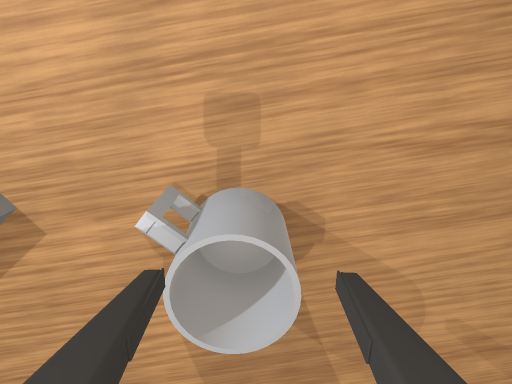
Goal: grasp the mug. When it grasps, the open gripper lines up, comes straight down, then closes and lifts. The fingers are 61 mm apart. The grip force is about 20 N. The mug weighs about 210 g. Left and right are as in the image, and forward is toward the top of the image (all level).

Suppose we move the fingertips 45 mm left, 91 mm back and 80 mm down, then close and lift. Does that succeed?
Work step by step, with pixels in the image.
Open fingertips: (138, 333) and (230, 334)
Their height above the table: 61 mm
Way in: clear.
Between the pads: nothing. They close 6 mm to the side of it.
Answer: No.
